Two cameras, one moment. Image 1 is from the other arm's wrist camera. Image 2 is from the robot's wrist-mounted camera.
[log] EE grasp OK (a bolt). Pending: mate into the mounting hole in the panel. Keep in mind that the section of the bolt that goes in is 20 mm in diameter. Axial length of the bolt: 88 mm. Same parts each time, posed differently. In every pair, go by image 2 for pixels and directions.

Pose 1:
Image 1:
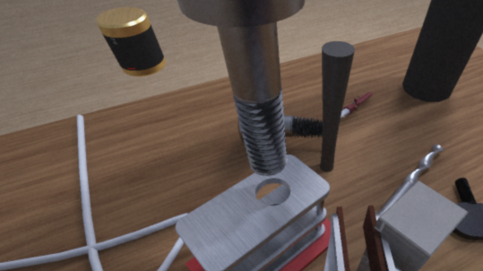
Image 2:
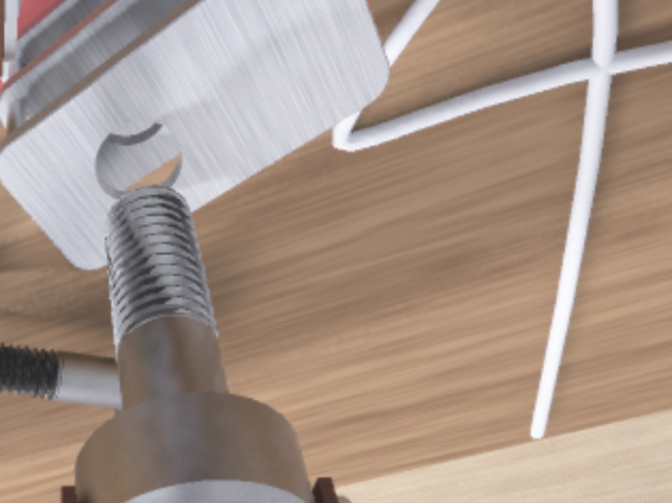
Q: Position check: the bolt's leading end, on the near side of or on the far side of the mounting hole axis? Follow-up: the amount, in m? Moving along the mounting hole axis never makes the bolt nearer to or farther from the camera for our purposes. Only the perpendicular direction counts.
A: 0.000 m

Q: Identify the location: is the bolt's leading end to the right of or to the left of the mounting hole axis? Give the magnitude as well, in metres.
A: 0.000 m

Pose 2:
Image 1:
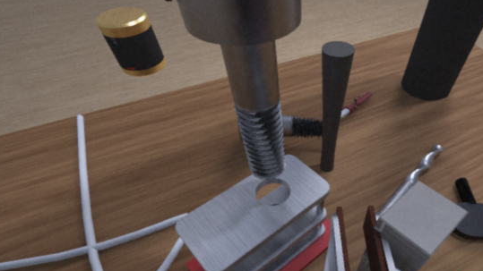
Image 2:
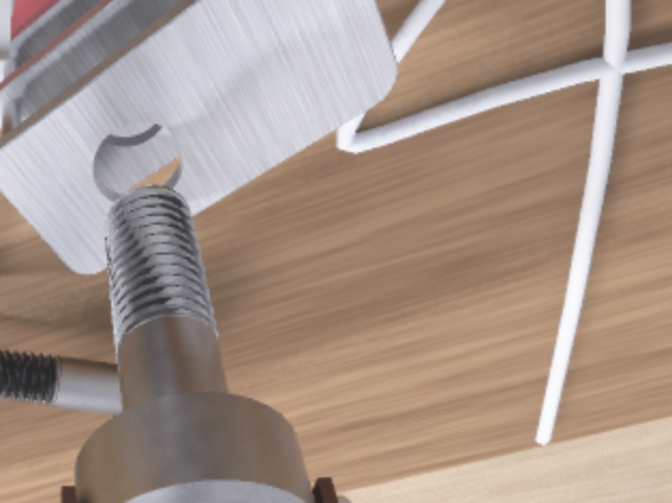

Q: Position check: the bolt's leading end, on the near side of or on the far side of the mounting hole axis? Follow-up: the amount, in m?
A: 0.003 m to the far side

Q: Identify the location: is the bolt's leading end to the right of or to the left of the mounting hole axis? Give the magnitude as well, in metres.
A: 0.000 m

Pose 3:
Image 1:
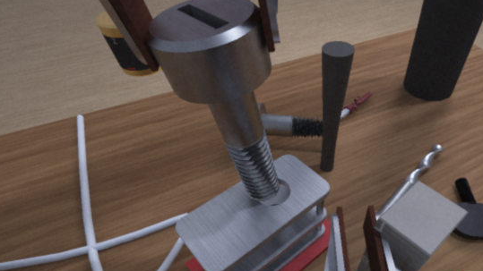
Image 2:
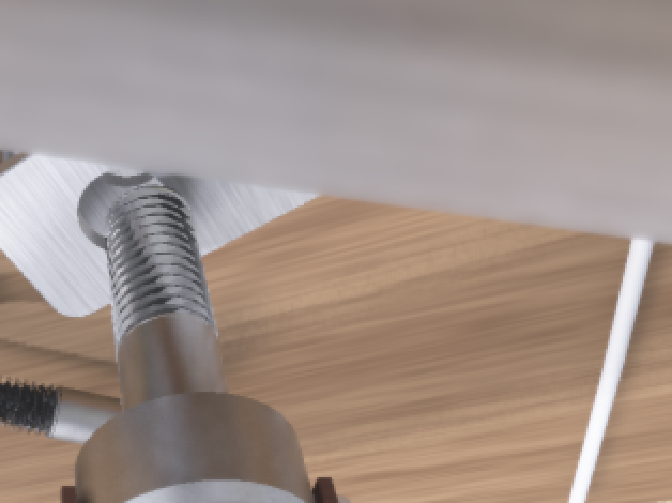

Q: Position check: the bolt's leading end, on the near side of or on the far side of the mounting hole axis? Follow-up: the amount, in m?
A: 0.002 m to the far side

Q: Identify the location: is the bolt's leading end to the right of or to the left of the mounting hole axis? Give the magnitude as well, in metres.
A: 0.005 m right

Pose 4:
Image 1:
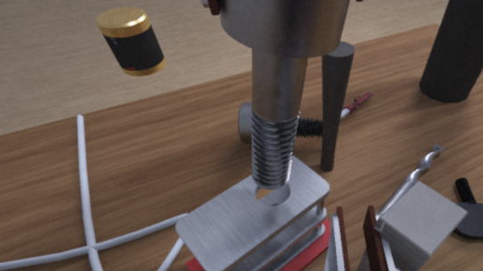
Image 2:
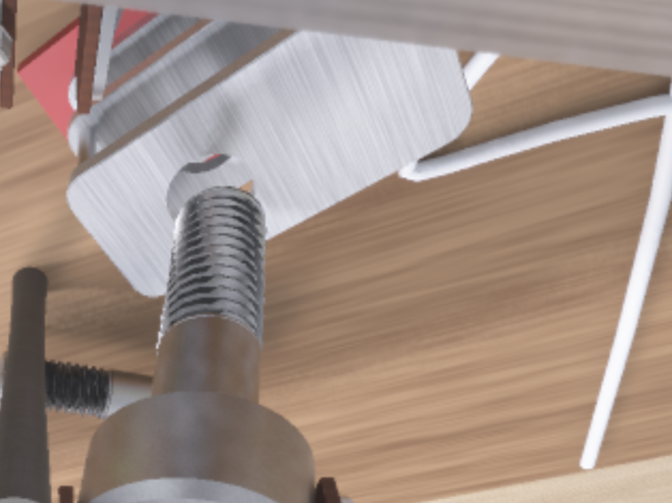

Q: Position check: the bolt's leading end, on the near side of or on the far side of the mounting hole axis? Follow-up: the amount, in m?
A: 0.004 m to the near side

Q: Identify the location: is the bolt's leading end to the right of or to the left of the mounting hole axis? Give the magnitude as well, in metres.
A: 0.001 m right
